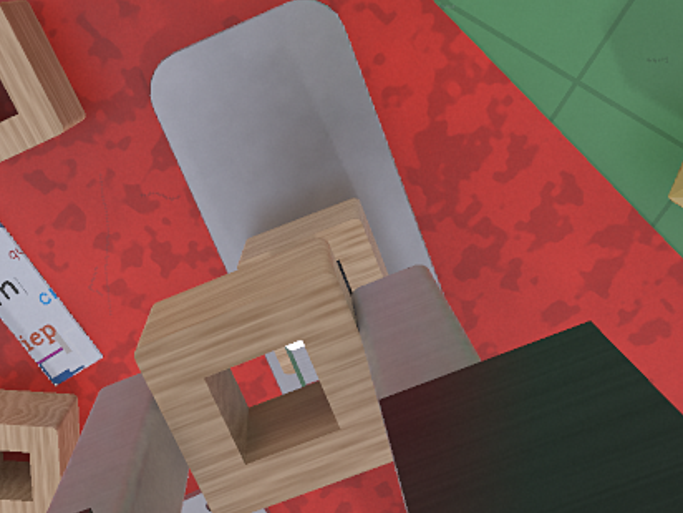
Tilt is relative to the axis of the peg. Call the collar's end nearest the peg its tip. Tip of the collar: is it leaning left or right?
Left.
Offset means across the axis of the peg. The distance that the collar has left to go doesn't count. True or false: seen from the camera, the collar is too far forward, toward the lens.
True
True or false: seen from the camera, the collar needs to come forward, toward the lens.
False
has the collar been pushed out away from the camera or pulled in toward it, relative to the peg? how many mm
pulled in toward the camera, 14 mm
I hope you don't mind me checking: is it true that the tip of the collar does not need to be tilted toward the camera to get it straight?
No
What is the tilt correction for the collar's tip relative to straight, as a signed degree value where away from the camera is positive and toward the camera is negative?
-2°
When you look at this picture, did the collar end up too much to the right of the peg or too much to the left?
left
